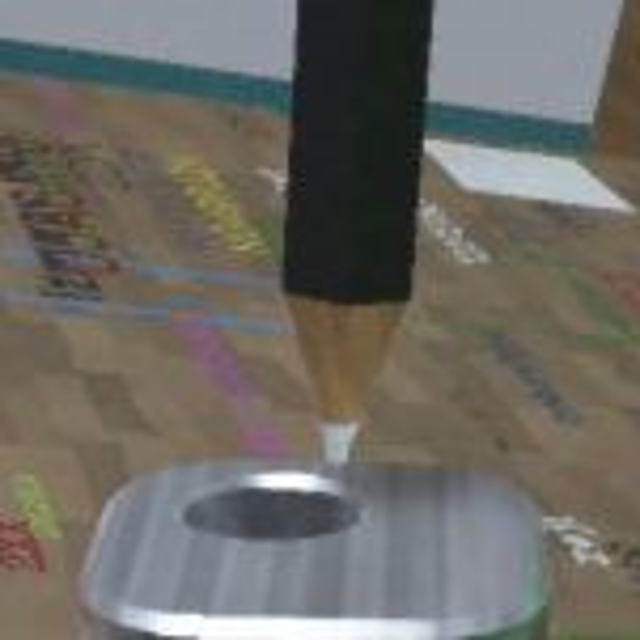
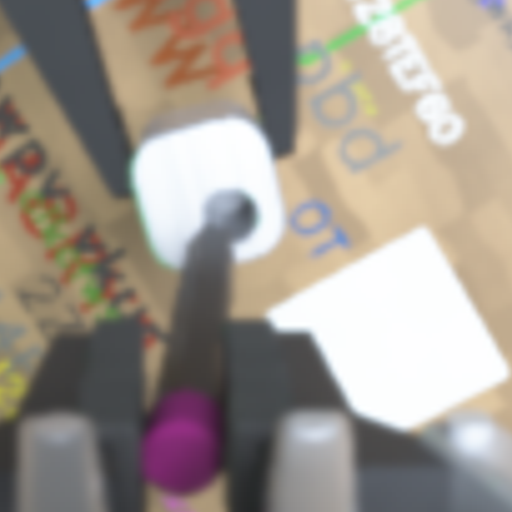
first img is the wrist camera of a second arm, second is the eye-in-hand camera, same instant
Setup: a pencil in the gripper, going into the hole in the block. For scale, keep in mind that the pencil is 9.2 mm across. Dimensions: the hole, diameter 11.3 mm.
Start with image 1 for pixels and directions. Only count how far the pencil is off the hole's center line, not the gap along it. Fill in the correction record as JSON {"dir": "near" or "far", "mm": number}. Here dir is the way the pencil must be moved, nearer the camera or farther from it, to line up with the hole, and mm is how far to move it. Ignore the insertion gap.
{"dir": "near", "mm": 1.4}

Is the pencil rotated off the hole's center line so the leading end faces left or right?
left

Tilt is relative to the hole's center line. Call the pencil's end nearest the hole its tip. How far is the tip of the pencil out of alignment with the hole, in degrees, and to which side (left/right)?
3 degrees, left

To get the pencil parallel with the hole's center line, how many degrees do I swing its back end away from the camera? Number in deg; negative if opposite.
1
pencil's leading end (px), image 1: (335, 461)
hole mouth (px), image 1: (271, 506)
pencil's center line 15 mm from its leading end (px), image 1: (351, 230)
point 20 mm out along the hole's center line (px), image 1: (270, 193)
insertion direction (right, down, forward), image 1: [-0.01, 0.94, 0.33]
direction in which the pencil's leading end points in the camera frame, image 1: [-0.07, 0.94, 0.35]
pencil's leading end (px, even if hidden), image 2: (213, 231)
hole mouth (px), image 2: (231, 216)
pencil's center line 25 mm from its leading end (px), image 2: (209, 263)
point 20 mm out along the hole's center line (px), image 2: (235, 239)
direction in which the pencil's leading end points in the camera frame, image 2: [0.05, -0.32, 0.95]
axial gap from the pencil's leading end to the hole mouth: 2.5 mm
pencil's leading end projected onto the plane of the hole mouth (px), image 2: (213, 228)
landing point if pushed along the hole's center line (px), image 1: (335, 499)
